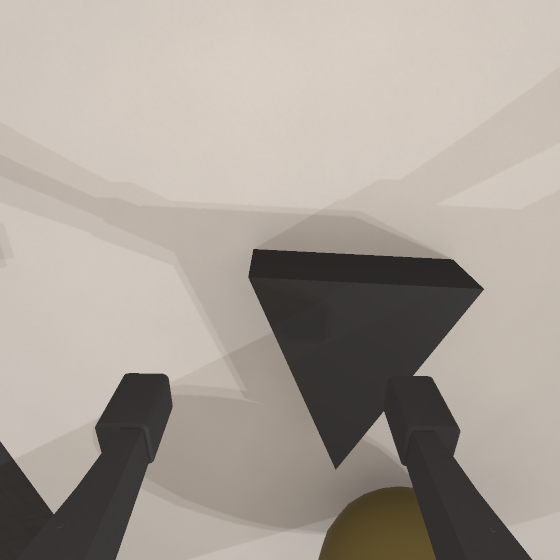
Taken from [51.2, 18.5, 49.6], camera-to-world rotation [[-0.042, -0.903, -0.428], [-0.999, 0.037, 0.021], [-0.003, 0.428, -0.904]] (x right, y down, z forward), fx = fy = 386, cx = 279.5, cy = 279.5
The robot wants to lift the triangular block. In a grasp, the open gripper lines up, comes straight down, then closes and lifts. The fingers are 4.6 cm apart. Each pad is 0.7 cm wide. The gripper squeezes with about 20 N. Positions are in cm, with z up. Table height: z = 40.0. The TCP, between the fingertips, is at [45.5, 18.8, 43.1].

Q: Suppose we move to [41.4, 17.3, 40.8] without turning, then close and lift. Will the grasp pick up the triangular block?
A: Yes

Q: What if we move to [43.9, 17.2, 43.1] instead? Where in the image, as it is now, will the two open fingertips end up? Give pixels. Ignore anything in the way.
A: [247, 440] and [446, 442]

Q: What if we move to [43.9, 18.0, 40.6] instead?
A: [228, 371] and [386, 373]
